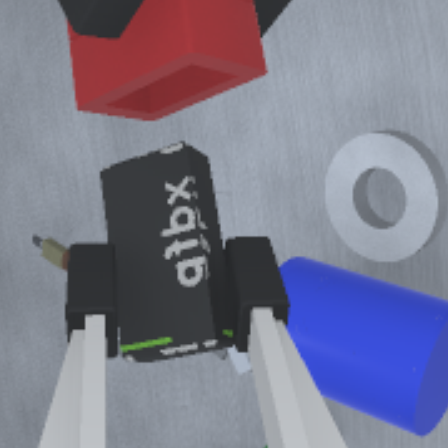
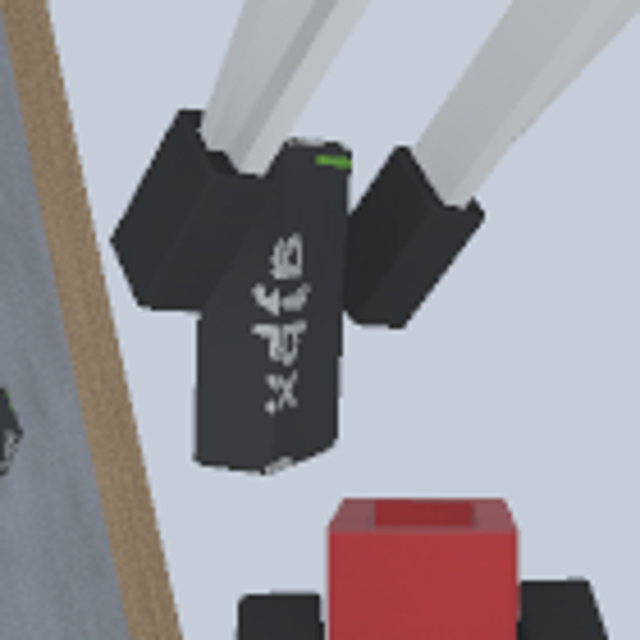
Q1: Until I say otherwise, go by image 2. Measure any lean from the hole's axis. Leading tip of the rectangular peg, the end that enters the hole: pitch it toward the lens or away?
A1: Toward the lens

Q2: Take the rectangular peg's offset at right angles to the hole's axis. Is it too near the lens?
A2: No

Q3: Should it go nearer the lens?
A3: Yes

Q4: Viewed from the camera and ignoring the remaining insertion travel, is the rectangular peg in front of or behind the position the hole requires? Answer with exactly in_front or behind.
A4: behind

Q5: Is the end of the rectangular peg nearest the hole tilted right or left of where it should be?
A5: left

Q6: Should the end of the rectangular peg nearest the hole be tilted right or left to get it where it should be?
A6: right

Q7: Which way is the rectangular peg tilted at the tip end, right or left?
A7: Left

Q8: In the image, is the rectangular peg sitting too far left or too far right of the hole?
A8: Left

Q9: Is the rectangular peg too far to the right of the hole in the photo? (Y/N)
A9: N
